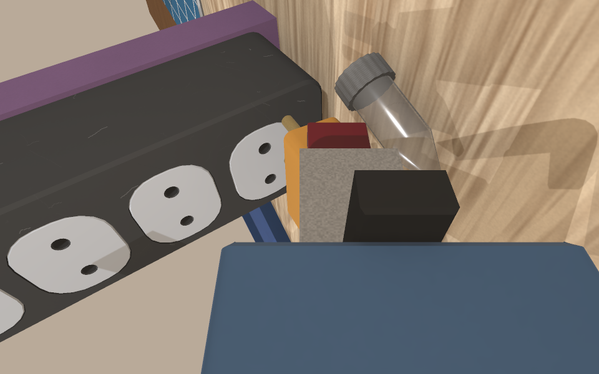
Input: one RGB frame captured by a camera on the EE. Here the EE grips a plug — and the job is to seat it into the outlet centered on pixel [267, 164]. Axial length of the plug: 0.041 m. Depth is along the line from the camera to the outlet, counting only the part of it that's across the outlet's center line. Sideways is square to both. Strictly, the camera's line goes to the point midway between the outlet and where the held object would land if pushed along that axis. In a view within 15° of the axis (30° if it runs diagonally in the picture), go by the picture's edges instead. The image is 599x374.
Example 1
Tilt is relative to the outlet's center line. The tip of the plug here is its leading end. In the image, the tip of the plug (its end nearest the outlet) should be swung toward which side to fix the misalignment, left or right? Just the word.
left
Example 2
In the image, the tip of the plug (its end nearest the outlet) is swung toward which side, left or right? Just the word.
right
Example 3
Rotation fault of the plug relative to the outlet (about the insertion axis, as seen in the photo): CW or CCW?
CW
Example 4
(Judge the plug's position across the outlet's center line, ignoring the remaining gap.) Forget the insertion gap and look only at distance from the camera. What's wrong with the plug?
Too close to the camera.
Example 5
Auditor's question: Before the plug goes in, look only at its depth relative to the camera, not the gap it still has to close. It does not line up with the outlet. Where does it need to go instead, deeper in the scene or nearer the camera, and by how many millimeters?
Deeper in the scene, 13.2 mm
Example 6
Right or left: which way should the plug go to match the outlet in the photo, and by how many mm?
Left, 12.4 mm
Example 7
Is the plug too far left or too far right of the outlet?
right
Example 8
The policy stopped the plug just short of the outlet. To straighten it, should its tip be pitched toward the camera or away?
Its tip should be pitched toward the camera.
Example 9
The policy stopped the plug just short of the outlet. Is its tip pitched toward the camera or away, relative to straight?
Its tip is pitched away from the camera.
